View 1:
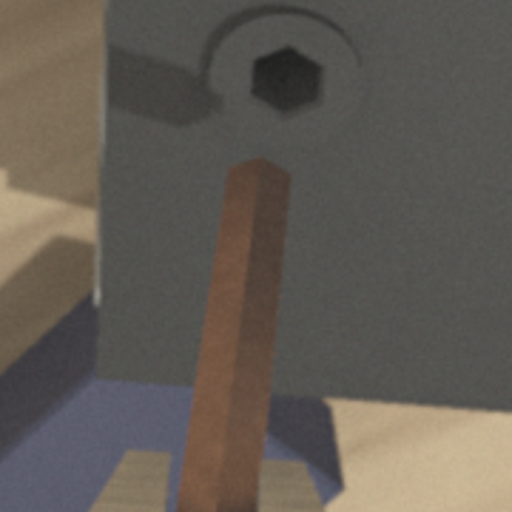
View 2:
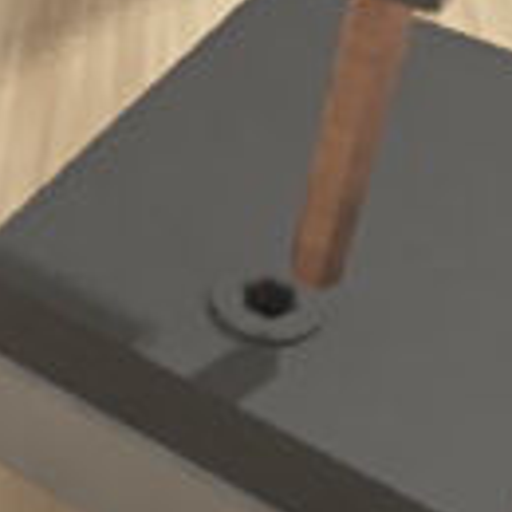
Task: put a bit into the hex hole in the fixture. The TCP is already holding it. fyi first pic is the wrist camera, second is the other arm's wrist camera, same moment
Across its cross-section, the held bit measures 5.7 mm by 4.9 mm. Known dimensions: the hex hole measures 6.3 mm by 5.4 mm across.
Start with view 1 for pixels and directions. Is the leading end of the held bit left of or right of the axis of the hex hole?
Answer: Left
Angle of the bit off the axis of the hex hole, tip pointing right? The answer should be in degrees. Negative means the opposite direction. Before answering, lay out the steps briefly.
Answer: Tip at (258, 184)
30 mm back along its center line: (226, 438)
If it were straight, that would be at (236, 433)
The difference has a component of 9.5 px left
At about 15.5 px/mm, that's 9.5 / 15.5 = 0.6 mm
Its rear end leans asin(0.6 / 30) = 1° that way, so its tip points right
Final answer: 1
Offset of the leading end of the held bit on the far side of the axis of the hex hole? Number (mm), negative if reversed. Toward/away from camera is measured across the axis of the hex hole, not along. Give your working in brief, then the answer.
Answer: View 1: tip at (258, 184), hex hole at (285, 82)
View 2: tip at (314, 273), hex hole at (269, 296)
Let g be the gap along the axis, d the offset away from view 1's camera, and s the offset to the right in view 1
s ≈ -1.4 mm
In view 1 it looks 8.0 mm out along the axis: 0.49 g + 0.87 d + 0.01 s = 8.0
In view 2 it looks 3.3 mm out along the axis: 0.7 g - 0.25 d + 0.67 s = 3.3
Solving: g = 7.8 mm, d = 4.8 mm
Final answer: 4.8
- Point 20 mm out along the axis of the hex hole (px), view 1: (275, 220)
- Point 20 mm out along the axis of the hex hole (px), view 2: (297, 158)
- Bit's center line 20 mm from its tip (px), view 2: (351, 126)
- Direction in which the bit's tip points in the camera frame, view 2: [0.02, 0.70, 0.71]
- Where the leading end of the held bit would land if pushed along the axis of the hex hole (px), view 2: (302, 324)
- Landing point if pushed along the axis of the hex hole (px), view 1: (263, 132)
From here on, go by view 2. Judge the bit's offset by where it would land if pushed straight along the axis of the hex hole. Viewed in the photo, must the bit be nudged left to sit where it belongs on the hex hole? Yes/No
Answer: Yes
